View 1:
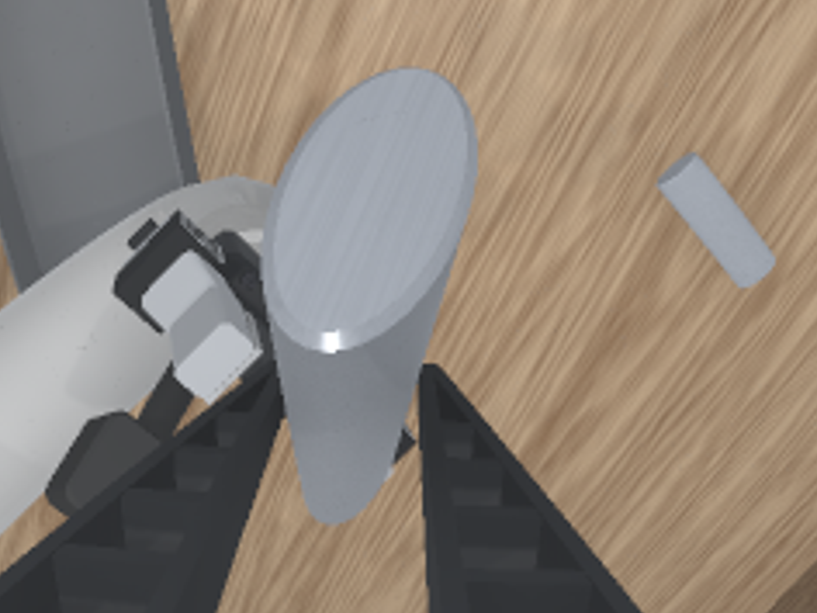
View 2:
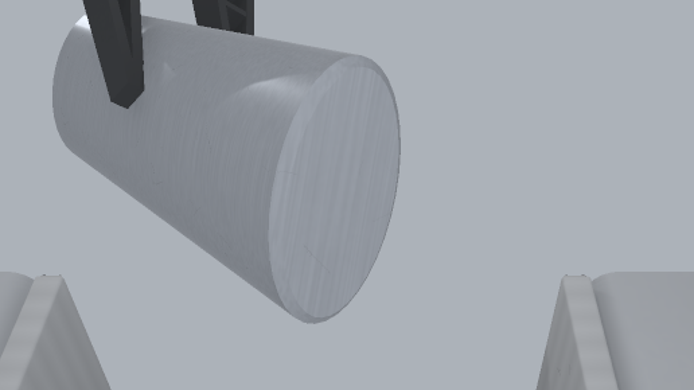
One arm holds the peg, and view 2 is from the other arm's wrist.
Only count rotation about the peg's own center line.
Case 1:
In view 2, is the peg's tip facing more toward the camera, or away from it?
toward
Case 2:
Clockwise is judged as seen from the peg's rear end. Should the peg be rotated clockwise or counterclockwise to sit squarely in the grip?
counterclockwise
